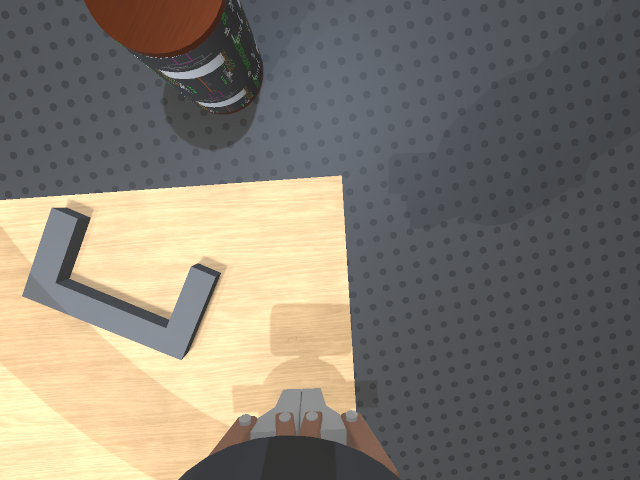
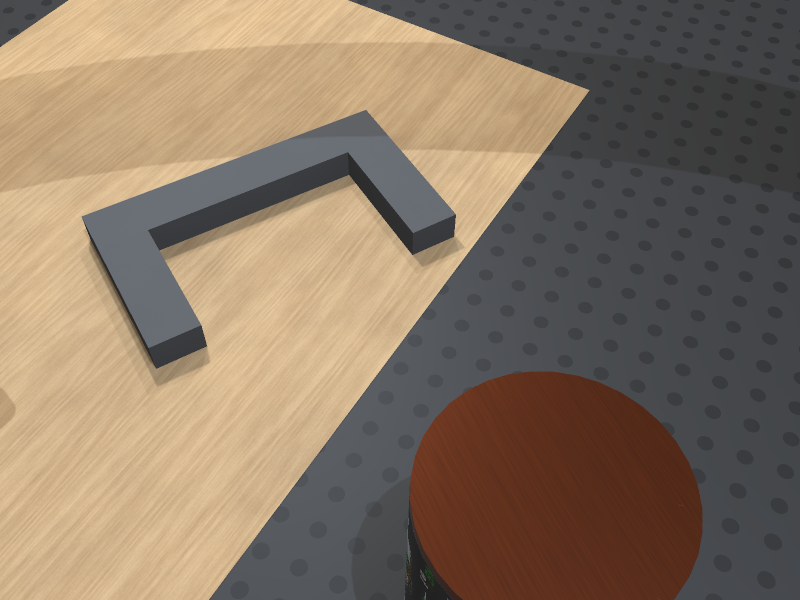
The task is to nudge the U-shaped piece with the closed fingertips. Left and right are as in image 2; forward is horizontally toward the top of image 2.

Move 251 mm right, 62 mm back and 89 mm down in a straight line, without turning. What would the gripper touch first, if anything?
The can
